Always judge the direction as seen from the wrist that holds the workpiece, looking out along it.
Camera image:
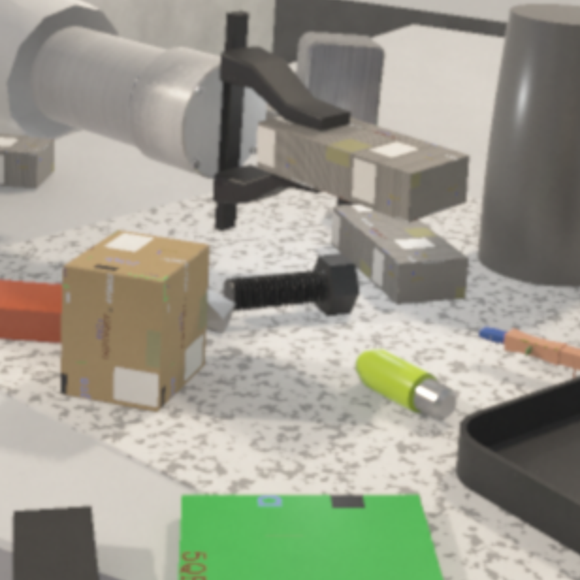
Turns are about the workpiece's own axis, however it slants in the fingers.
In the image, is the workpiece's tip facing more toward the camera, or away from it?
toward
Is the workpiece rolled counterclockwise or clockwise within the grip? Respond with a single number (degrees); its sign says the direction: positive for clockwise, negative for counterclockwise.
3
